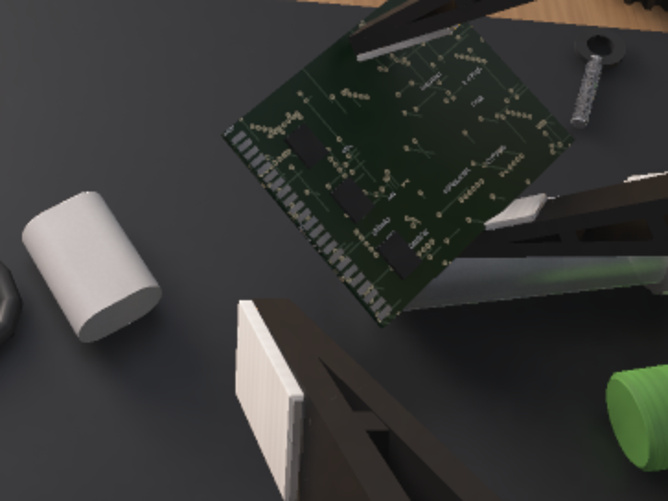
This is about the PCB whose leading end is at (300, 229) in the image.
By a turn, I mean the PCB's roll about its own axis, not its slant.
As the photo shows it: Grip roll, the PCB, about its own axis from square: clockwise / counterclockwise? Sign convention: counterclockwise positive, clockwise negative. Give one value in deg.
17
